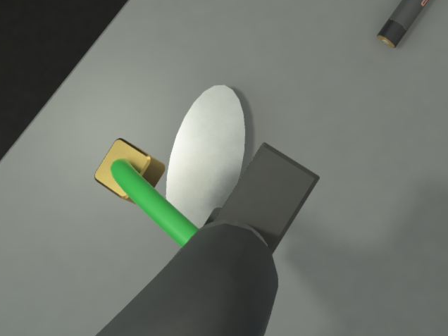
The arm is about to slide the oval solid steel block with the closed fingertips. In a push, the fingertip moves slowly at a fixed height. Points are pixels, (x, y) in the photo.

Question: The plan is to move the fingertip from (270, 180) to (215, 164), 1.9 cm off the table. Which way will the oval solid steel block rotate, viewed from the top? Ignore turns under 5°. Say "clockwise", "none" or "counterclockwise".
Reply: none
